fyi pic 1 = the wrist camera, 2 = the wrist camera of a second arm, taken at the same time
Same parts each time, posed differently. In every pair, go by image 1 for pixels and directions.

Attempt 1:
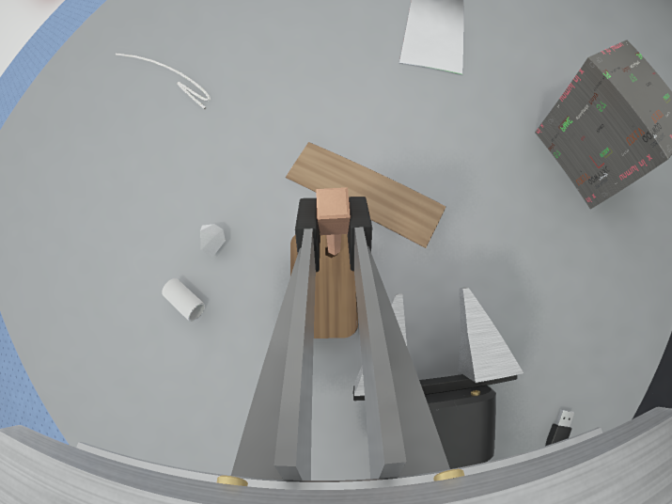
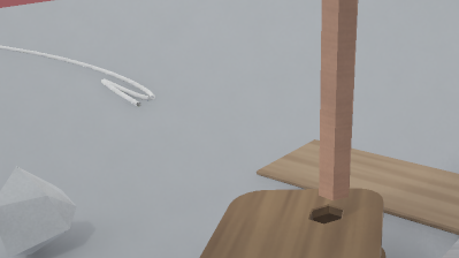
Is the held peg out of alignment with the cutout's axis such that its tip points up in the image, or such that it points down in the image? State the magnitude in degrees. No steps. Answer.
1° up

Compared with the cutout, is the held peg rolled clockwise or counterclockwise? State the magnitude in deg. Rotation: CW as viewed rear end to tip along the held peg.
2° counterclockwise

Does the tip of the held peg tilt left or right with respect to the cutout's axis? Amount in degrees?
6° left

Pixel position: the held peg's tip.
[334, 248]

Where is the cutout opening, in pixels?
[331, 250]

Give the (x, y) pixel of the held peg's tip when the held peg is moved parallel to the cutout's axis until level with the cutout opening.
[335, 250]

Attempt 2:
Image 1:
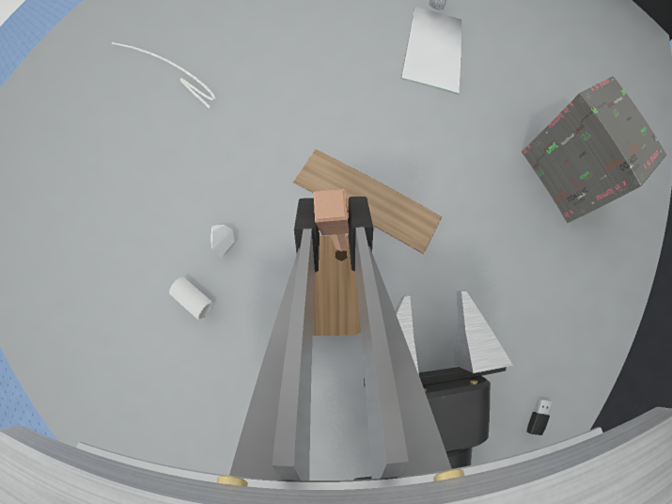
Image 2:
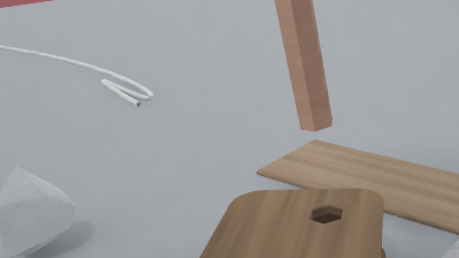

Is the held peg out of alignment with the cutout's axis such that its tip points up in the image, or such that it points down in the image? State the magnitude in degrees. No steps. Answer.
3° up

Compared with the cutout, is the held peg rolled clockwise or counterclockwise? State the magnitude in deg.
3° counterclockwise

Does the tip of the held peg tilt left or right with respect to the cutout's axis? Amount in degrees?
4° right

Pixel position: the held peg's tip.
[341, 244]

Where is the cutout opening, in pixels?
[341, 254]

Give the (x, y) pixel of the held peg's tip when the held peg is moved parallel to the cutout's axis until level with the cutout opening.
[340, 252]

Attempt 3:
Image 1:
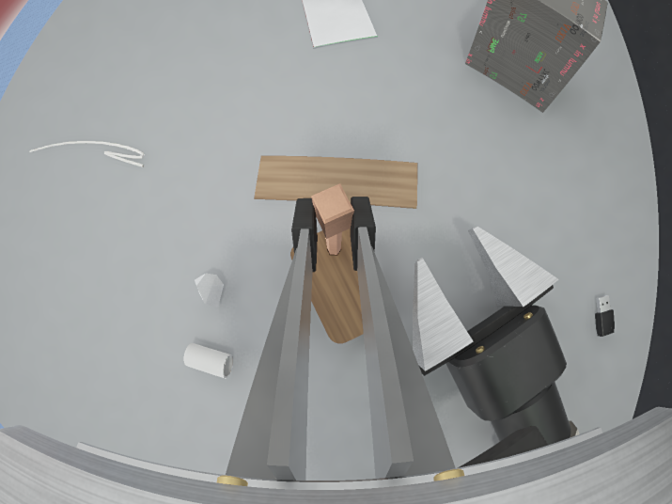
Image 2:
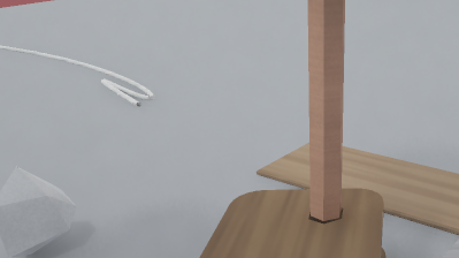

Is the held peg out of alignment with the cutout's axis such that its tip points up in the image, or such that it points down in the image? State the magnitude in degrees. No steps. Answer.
2° down

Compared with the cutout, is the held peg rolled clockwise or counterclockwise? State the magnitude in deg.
1° clockwise

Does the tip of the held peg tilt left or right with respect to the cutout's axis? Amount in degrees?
5° left

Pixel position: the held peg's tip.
[334, 248]

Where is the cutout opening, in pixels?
[334, 248]

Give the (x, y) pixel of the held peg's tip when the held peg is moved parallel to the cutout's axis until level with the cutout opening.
[334, 248]
